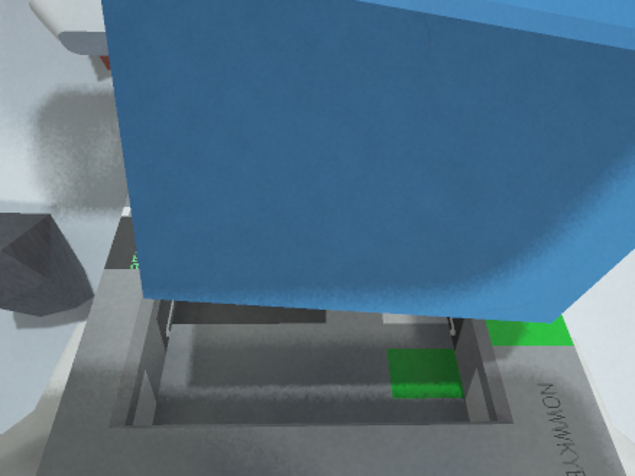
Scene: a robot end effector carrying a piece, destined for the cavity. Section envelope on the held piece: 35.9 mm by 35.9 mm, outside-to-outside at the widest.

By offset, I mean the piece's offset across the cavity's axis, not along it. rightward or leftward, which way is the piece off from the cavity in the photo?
rightward

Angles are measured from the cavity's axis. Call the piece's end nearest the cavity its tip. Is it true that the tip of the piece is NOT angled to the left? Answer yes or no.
no

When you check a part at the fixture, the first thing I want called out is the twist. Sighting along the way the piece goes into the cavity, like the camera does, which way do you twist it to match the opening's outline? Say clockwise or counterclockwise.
clockwise

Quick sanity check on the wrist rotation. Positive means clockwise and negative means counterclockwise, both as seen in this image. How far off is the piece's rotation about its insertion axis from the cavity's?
-3°

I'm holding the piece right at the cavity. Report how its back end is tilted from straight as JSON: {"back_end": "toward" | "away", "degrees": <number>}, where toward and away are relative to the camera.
{"back_end": "toward", "degrees": 14}
